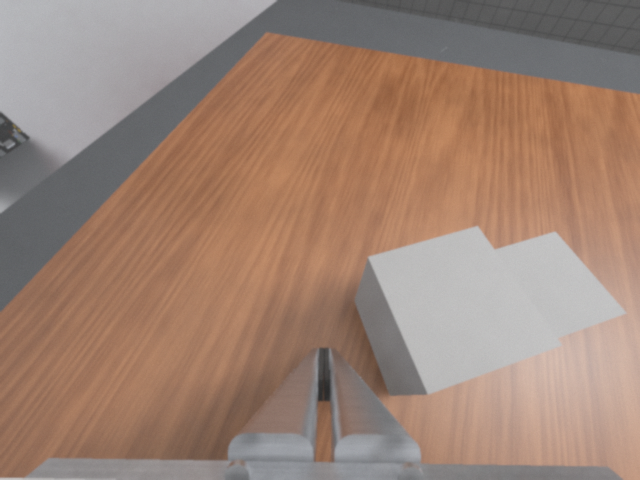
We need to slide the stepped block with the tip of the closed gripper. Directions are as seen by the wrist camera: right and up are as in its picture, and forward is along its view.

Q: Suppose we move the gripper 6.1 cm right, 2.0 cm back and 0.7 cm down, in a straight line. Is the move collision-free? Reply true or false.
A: false

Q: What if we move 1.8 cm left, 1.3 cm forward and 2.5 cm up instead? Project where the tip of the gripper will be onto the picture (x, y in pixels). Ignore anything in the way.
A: [288, 296]
